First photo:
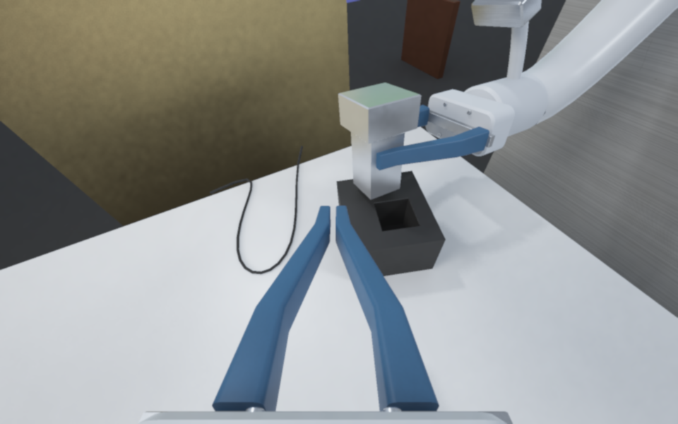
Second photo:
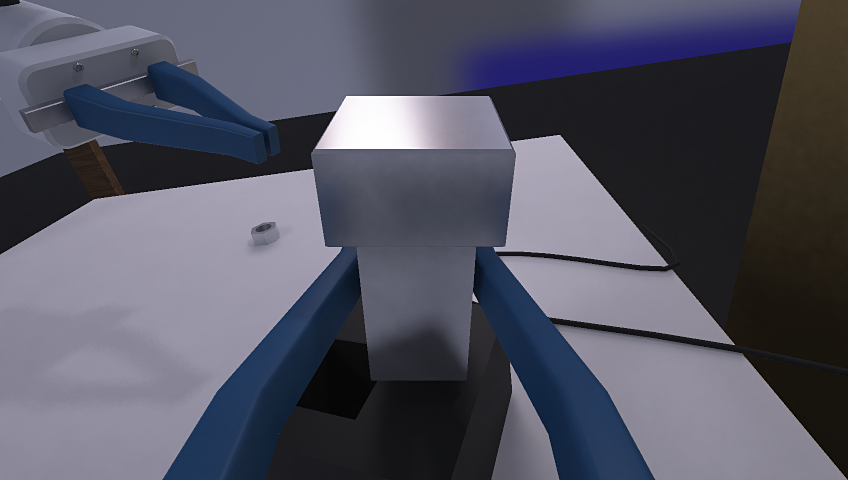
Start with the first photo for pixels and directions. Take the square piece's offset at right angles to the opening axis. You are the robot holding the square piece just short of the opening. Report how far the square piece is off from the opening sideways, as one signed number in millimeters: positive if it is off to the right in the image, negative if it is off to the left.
-24.9 mm

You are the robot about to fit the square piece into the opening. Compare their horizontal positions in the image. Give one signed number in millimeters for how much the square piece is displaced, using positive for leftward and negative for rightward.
+24.9 mm

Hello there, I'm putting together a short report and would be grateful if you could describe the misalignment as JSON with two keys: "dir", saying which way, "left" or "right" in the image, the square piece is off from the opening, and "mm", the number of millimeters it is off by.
{"dir": "left", "mm": 24.9}

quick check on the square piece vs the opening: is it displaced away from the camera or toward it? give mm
away from the camera, 29.6 mm

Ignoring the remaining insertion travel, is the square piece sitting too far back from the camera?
Yes.

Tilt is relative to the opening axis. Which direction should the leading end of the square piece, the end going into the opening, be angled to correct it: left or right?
left

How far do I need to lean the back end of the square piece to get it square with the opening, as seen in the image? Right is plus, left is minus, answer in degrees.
2°

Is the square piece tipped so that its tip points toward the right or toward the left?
Its tip points toward the right.

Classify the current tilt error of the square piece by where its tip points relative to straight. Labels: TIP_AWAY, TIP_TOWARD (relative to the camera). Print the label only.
TIP_TOWARD

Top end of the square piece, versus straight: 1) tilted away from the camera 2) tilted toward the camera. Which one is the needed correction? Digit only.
2

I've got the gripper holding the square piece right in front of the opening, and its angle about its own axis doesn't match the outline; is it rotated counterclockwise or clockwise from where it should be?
It's rotated 20° counterclockwise from where it should be.
